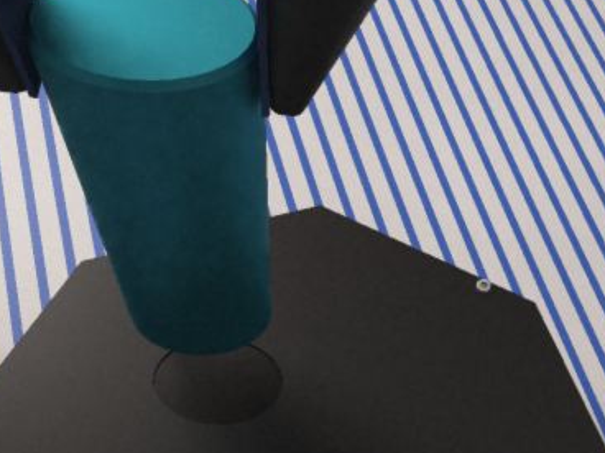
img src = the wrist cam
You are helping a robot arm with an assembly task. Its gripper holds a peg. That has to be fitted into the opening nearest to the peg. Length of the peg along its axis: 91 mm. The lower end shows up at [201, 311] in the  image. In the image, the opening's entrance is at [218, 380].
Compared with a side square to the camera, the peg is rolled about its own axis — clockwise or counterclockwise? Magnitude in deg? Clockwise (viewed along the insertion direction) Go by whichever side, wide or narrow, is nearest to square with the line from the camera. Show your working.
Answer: Across its lower end, its midline runs from [136, 307] to [266, 315]
Square to the camera, that would run from [136, 323] to [265, 299]
So it's rolled about 16° clockwise
So: clockwise, 16 deg

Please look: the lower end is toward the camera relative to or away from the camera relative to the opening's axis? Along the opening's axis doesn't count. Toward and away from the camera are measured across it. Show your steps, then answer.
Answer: Lower end at [201, 311], opening at [218, 380]
Gap along the axis ≈ 26.2 mm
Pushed straight in, it lands at [210, 355]
Its miss has a component of 26.0 px away from the camera
Scale that way ≈ 3.36 px/mm
Offset = 26.0 / 3.36 = 7.7 mm
So: away

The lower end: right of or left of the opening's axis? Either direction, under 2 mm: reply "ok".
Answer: ok

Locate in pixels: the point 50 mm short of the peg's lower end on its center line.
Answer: [177, 190]

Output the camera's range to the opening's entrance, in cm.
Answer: 22.2 cm

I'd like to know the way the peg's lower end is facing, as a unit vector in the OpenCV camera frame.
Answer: [-0.11, 0.45, 0.89]

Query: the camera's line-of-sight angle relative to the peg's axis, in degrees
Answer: 28 deg

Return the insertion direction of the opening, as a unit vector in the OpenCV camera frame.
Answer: [-0.11, 0.45, 0.89]

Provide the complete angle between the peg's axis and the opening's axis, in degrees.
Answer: 0 deg
